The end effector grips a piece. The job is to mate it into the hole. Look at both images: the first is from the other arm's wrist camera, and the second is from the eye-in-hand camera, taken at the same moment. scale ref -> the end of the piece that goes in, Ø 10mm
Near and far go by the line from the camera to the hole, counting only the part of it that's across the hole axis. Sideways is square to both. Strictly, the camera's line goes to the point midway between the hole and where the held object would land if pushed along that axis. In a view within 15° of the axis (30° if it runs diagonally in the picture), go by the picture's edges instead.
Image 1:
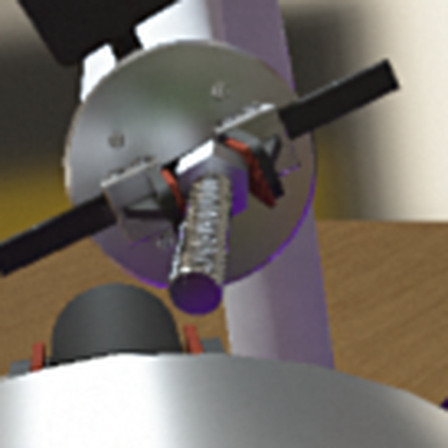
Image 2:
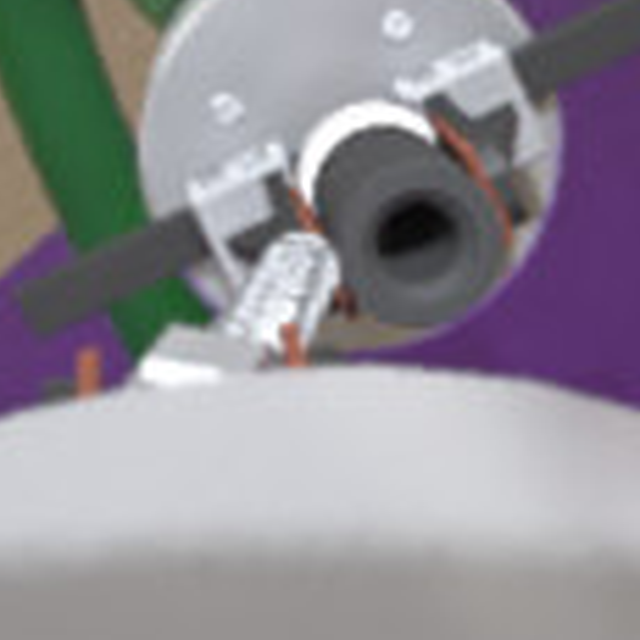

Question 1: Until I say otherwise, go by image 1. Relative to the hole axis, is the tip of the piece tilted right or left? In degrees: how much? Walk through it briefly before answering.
Tip at (194, 293)
50 mm back along its center line: (214, 180)
If it were straight, that would be at (161, 202)
The difference has a component of 55.4 px right
At about 4.2 px/mm, that's 55.4 / 4.2 = 13.2 mm
Its back end leans asin(13.2 / 50) = 15° that way, so its tip points left
=> left, 15°
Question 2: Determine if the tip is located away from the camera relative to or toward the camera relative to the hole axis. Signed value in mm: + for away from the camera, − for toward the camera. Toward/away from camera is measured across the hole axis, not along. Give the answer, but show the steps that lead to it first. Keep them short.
Image 1: tip at (194, 293), hole at (114, 340)
Image 2: tip at (302, 270), hole at (421, 246)
Let g be the gap along the axis, d the offset away from image 1's camera, and s the offset to the right in image 1
s ≈ 15.3 mm
In image 1 it looks 6.3 mm out along the axis: 0.49 g - 0.87 d + 0.11 s = 6.3
In image 2 it looks -6.0 mm out along the axis: 0.32 g + 0.91 d - 0.27 s = -6.0
Solving: g = 3.6 mm, d = -3.3 mm
=> -3.3
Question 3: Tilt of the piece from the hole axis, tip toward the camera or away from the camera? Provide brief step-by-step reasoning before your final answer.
Tip at (194, 293)
50 mm back along its center line: (214, 180)
If it were straight, that would be at (161, 202)
The difference has a component of 12.3 px toward the camera
At about 3.98 px/mm, that's 12.3 / 3.98 = 3.1 mm
Its back end leans asin(3.1 / 50) = 4° that way, so its tip points away from the camera
=> away
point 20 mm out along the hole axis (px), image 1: (109, 289)
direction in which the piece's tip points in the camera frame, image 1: [-0.17, 0.37, -0.91]
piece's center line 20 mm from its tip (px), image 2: (268, 325)
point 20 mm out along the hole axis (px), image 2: (454, 294)
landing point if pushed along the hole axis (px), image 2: (299, 261)
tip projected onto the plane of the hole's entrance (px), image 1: (198, 303)
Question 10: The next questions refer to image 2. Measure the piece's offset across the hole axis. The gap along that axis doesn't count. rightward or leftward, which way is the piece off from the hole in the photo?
leftward
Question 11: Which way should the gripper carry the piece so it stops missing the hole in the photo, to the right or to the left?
It should carry it to the right.
